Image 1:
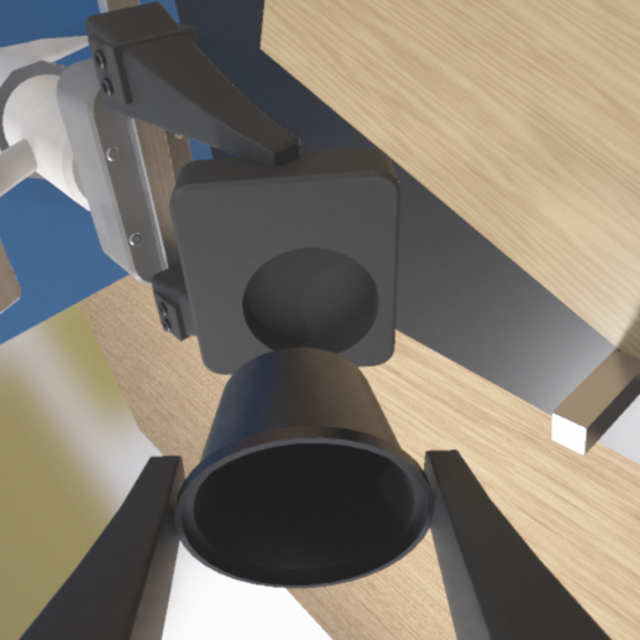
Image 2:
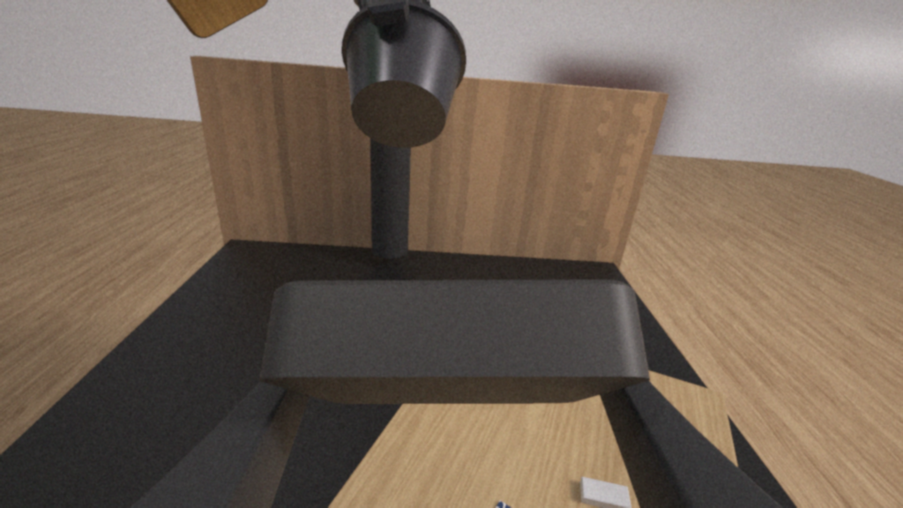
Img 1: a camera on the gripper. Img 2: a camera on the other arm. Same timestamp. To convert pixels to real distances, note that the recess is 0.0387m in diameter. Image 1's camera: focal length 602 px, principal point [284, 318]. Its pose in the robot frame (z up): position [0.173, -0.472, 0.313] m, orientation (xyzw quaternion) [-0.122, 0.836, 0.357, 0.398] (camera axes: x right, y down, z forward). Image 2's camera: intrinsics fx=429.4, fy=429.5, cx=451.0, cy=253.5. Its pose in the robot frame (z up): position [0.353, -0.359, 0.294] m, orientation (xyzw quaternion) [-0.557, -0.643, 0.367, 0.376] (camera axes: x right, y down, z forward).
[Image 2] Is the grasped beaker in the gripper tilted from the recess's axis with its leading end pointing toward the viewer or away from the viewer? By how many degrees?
Toward, 2°
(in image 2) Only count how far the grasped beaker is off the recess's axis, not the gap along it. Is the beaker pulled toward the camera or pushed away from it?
pulled
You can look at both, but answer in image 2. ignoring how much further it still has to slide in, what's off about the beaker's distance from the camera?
it's too close
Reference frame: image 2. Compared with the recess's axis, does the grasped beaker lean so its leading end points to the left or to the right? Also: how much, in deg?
Left, 2°
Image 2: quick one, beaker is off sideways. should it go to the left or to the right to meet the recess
to the right
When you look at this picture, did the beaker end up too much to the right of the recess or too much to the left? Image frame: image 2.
left
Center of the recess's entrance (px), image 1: [310, 307]
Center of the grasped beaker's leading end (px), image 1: [296, 404]
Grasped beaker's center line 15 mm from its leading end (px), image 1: [301, 472]
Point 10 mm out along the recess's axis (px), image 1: [311, 328]
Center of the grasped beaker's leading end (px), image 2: [399, 117]
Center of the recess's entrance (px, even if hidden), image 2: [483, 326]
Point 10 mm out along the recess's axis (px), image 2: [482, 286]
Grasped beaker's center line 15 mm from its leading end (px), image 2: [402, 79]
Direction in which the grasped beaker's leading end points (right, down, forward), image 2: [-0.02, 0.90, -0.43]
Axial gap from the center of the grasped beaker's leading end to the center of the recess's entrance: 61 mm
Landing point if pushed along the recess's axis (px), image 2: [387, 323]
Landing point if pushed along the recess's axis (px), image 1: [293, 237]
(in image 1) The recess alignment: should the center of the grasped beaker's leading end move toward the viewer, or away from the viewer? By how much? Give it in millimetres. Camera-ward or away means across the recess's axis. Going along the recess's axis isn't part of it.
Away, 23 mm
